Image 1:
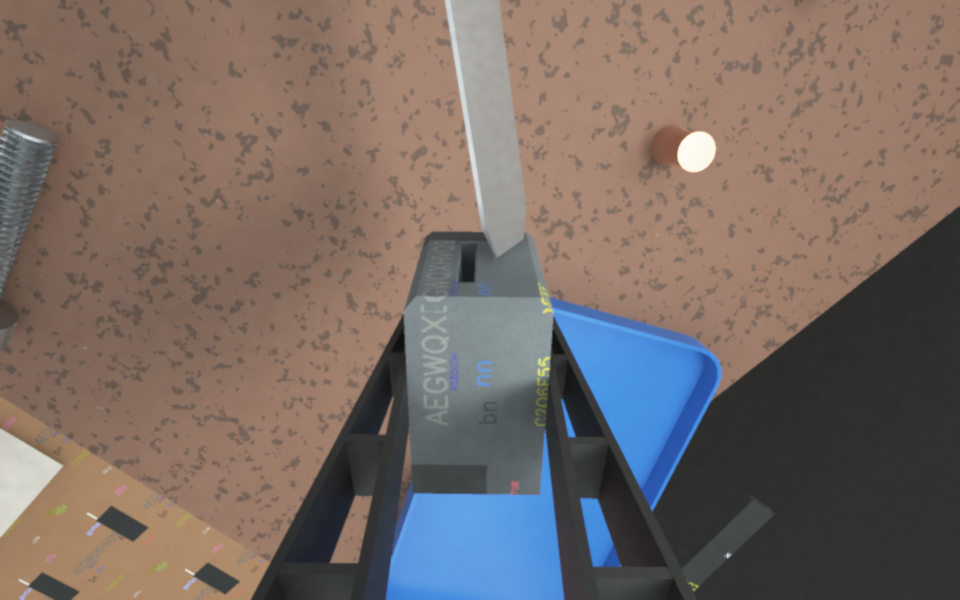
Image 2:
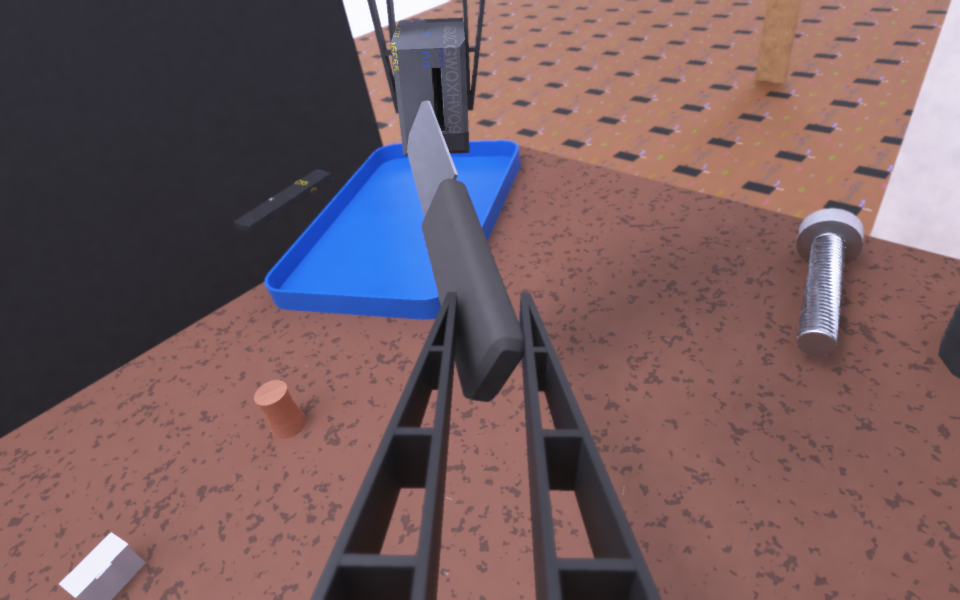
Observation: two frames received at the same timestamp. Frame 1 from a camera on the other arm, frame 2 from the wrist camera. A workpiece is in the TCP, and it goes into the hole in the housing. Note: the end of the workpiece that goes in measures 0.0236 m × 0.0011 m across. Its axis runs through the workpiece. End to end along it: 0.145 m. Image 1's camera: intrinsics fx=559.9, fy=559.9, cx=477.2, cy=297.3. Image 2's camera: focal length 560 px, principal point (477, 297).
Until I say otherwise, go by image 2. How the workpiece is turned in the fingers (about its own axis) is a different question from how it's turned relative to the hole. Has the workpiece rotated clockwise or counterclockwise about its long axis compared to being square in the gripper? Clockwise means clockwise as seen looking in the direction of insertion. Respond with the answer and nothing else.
clockwise
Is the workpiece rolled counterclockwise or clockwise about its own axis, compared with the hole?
clockwise
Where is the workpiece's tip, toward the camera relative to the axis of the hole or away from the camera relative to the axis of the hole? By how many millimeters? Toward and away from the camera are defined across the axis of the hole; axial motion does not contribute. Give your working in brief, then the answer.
Image 2: tip at (415, 119), hole at (438, 100)
Image 1: tip at (510, 247), hole at (467, 260)
Let g be the gap along the axis, d the offset away from image 2's camera, and s the offset to the right in image 2
s ≈ -8.7 mm
In image 2 it looks 8.1 mm out along the axis: 0.29 g + 0.96 d + 0.06 s = 8.1
In image 1 it looks 3.1 mm out along the axis: 0.94 g + 0.34 d + 0.07 s = 3.1
Solving: g = 0.8 mm, d = 8.7 mm
Final answer: away, 8.7 mm
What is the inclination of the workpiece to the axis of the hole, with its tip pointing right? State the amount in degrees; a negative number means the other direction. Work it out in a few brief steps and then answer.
Tip at (415, 119)
50 mm back along its center line: (433, 176)
If it were straight, that would be at (408, 166)
The difference has a component of 26.2 px right
At about 2.84 px/mm, that's 26.2 / 2.84 = 9.2 mm
Its tail end leans asin(9.2 / 50) = 11° that way, so its tip points left
Final answer: -11
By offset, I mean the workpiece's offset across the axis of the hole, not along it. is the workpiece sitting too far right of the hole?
no
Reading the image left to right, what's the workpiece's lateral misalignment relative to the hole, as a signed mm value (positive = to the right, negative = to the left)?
-8.7 mm
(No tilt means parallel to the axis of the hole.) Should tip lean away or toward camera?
away
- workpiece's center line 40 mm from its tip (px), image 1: (484, 72)
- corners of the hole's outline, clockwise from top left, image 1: (462, 242), (475, 242), (474, 282), (458, 281)
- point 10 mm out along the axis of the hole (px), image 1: (467, 218)
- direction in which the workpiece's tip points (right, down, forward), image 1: [0.16, 0.93, 0.32]
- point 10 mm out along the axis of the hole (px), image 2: (438, 108)
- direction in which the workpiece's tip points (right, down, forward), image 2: [-0.21, -0.65, 0.73]
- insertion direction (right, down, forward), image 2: [-0.04, -0.59, 0.81]
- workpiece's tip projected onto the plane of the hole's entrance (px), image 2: (415, 118)
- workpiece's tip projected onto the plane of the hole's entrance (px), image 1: (510, 250)
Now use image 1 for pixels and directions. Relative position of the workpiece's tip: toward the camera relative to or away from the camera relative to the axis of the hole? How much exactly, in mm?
away, 7.2 mm
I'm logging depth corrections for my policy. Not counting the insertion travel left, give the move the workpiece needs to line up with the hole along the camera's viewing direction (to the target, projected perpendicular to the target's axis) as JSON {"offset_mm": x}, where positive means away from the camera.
{"offset_mm": -7.2}
